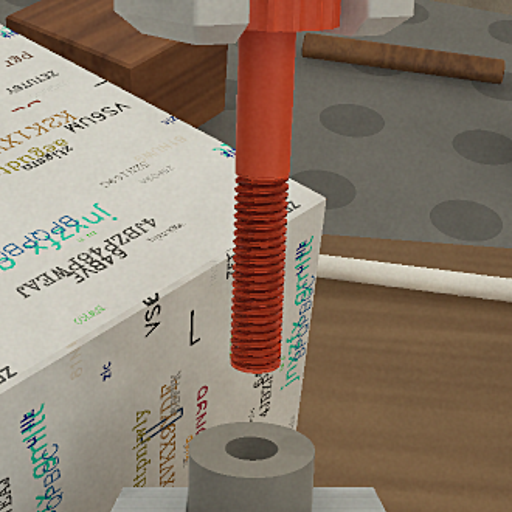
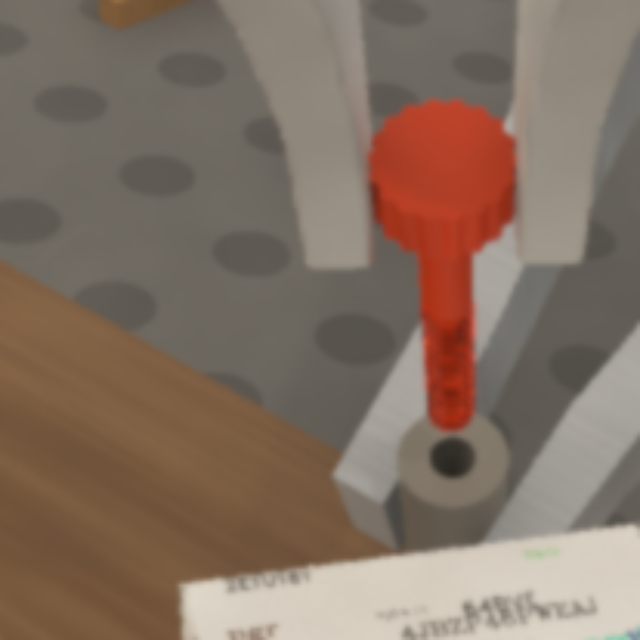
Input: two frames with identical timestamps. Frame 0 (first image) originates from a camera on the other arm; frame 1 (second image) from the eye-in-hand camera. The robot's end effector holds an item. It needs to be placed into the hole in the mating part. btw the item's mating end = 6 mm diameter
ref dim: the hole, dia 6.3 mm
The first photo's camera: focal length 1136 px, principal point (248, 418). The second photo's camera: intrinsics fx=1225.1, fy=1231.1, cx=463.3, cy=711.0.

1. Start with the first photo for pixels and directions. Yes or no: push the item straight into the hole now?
Yes. It's lined up and straight, so push it straight in.
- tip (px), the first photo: (255, 364)
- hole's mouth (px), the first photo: (251, 448)
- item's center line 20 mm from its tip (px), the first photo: (261, 191)
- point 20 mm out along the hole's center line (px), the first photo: (255, 286)
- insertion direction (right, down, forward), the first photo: [-0.02, 0.91, 0.42]
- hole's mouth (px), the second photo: (452, 457)
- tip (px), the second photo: (450, 412)
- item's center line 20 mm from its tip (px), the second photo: (447, 311)
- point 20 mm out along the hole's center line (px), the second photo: (451, 369)
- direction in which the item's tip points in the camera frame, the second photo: [0.01, 0.33, 0.94]
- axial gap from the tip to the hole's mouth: 10.7 mm
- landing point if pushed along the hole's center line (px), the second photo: (451, 457)
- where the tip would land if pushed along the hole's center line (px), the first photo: (252, 448)
